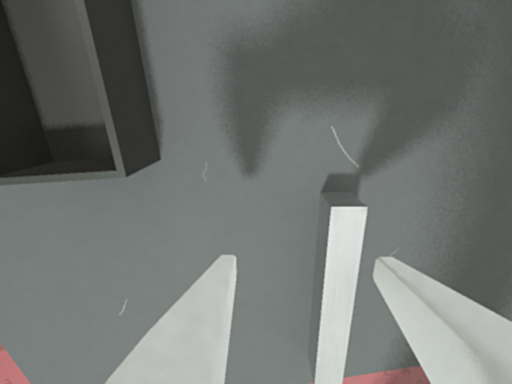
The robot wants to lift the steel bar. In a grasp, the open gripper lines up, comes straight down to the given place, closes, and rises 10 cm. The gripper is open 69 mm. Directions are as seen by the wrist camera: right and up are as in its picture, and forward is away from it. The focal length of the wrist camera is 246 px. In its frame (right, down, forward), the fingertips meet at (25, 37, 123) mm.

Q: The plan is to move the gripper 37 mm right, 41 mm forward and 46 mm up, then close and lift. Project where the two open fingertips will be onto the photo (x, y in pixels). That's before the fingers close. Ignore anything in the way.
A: (296, 178) and (399, 179)

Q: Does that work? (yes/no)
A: no

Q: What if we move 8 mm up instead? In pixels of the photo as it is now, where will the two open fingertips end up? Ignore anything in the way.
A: (236, 249) and (374, 251)

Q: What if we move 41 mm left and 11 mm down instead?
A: (154, 287) and (292, 288)

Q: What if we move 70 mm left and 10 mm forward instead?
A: (108, 260) and (235, 261)

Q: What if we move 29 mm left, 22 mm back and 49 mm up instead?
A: (161, 162) and (329, 163)

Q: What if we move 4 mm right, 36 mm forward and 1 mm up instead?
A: (247, 247) and (354, 248)

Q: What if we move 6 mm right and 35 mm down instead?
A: (248, 336) and (386, 338)
